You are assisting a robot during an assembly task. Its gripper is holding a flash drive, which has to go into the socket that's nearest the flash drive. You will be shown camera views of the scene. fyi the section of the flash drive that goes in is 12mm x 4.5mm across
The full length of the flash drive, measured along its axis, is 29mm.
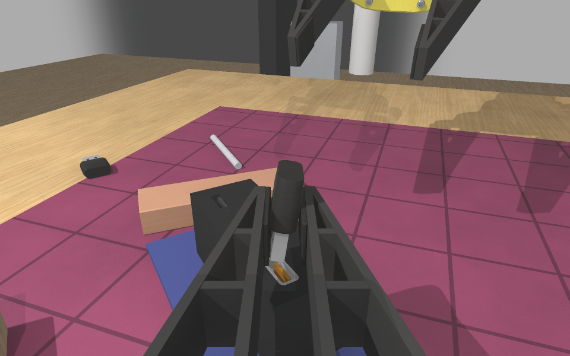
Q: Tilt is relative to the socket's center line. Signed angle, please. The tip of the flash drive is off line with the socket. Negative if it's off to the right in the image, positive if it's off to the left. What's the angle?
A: 8°

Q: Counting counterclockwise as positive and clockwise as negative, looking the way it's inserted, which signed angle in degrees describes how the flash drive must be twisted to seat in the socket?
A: 30°

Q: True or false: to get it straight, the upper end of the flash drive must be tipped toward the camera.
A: True

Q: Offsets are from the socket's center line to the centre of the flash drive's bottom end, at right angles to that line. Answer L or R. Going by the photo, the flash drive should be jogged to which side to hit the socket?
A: R
